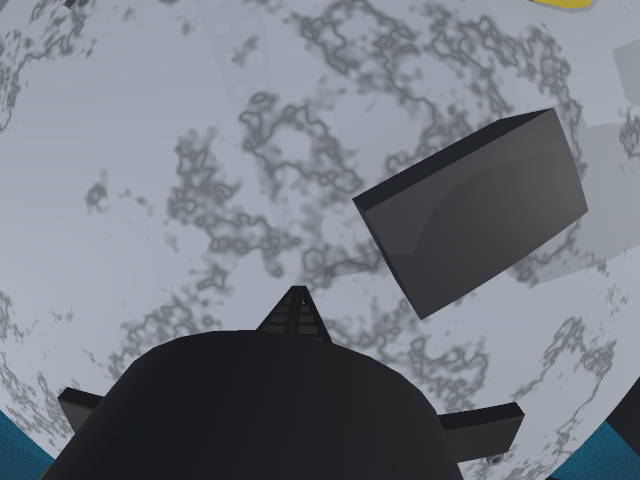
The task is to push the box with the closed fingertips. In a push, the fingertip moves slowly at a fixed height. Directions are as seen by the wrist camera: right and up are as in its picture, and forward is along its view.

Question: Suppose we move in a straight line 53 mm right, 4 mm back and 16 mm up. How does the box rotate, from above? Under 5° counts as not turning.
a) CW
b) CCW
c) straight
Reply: b

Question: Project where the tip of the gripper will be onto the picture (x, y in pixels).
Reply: [416, 256]

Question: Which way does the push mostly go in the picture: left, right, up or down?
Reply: right

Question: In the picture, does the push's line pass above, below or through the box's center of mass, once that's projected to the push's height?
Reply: Below it
